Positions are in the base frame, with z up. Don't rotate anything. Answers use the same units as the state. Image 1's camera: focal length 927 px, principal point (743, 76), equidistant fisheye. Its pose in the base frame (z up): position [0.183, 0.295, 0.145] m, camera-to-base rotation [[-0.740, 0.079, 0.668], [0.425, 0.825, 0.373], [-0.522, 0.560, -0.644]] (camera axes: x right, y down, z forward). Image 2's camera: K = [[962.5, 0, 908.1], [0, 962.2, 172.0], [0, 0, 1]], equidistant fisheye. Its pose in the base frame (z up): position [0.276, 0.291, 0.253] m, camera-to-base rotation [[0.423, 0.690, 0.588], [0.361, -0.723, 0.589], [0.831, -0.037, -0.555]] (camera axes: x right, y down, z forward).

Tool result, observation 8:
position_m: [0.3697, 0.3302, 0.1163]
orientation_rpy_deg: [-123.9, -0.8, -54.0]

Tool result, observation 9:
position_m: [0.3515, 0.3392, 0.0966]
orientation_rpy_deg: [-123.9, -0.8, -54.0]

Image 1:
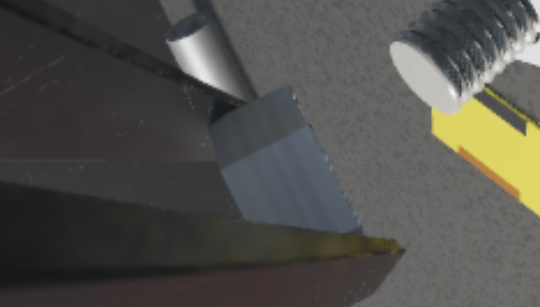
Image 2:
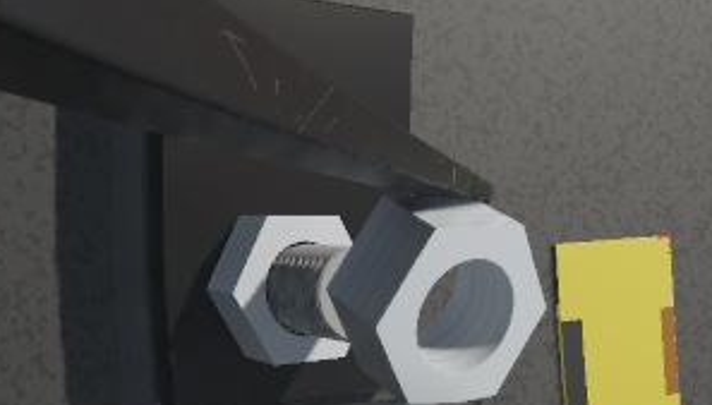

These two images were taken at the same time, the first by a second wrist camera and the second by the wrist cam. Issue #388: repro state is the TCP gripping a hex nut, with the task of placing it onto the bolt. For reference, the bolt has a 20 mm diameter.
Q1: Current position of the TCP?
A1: [0.3515, 0.3392, 0.0966]
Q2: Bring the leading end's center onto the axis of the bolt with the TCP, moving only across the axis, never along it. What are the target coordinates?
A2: [0.3574, 0.3388, 0.0961]
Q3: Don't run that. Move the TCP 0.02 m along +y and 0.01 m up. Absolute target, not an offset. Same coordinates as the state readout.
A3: [0.3515, 0.3592, 0.1066]
